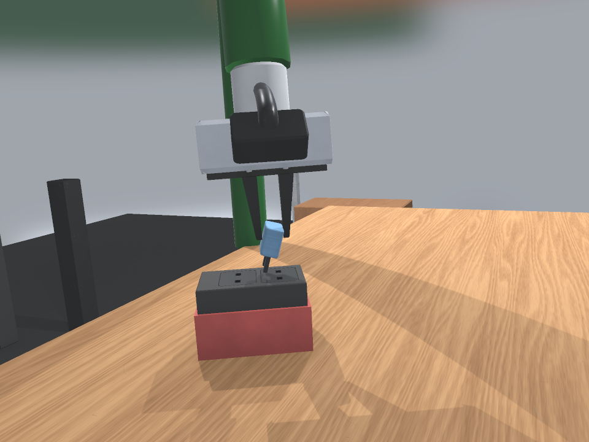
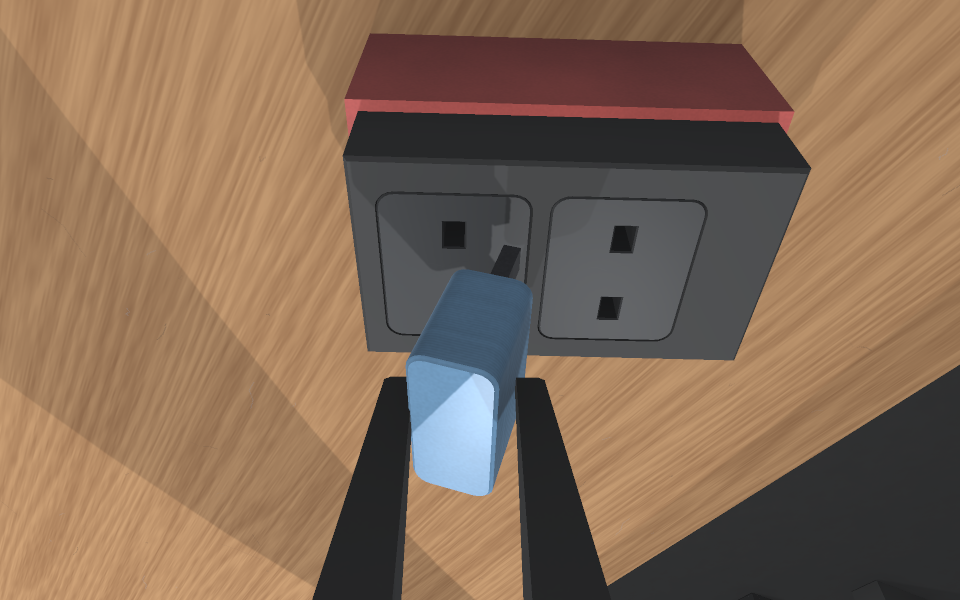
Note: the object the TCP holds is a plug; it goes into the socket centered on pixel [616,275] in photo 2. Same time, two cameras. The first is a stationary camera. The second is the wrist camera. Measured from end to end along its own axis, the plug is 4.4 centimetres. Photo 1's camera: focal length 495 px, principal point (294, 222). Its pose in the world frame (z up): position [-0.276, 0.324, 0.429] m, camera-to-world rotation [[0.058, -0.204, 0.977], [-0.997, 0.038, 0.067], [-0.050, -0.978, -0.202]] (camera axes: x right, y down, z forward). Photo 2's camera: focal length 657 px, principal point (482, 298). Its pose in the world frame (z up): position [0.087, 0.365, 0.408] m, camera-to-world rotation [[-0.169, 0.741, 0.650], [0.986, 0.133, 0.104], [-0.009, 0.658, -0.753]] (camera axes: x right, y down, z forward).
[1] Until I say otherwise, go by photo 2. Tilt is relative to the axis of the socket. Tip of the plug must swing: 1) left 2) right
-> 1
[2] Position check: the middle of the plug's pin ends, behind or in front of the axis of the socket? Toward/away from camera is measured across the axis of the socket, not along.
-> in front
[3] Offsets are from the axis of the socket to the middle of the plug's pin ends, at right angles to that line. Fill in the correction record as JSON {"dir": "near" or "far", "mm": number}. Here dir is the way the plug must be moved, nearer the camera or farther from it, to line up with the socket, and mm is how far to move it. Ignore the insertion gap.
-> {"dir": "far", "mm": 5}
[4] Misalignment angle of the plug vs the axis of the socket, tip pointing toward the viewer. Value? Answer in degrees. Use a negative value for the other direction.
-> -3
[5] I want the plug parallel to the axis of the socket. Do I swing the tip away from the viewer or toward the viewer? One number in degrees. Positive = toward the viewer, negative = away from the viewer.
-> 3
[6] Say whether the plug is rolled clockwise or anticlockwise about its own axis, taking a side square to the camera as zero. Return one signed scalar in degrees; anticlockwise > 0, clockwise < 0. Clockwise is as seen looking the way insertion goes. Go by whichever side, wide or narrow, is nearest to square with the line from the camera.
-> 14
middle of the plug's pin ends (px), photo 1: (264, 268)
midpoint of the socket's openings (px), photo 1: (237, 277)
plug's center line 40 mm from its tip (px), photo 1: (273, 229)
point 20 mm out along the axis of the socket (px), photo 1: (236, 258)
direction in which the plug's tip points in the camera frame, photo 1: [-0.23, 0.96, 0.17]
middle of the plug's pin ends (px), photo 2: (509, 292)
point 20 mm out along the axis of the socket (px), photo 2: (629, 331)
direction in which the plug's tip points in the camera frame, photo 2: [0.29, -0.63, 0.72]
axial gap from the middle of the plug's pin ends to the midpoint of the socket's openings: 7 mm
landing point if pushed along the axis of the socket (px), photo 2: (509, 273)
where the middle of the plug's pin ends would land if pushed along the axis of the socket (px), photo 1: (265, 275)
